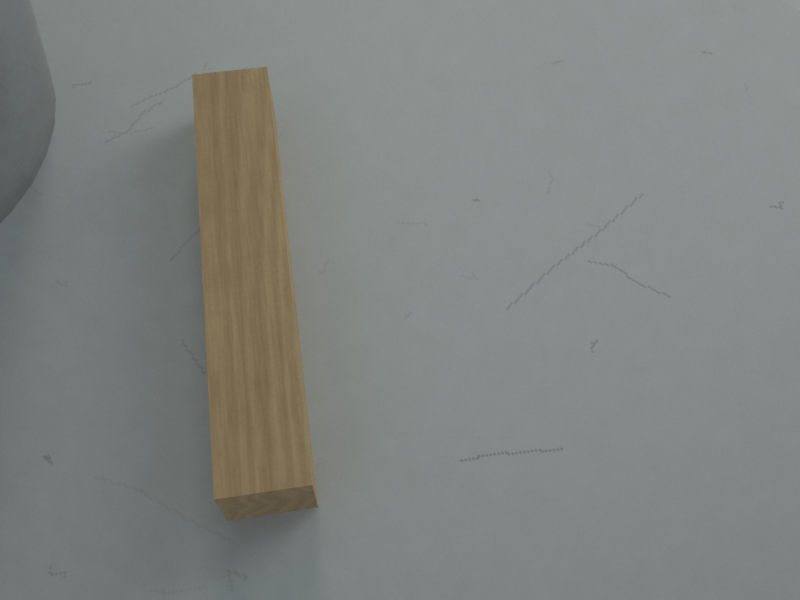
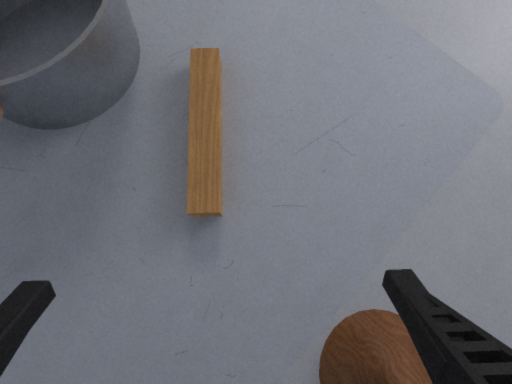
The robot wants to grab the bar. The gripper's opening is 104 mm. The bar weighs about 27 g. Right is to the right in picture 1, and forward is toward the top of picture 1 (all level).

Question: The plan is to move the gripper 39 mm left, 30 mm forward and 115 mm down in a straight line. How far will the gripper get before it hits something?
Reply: About 115 mm
